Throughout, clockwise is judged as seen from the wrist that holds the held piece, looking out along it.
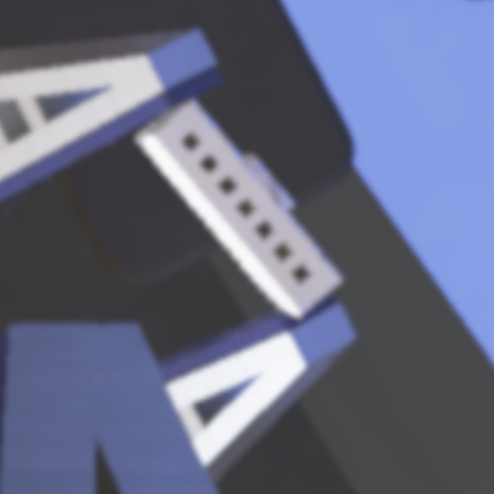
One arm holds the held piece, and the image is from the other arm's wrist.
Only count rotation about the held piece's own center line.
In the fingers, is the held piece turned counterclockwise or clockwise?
clockwise
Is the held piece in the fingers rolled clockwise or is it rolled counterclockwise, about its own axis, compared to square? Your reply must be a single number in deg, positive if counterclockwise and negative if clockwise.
-13
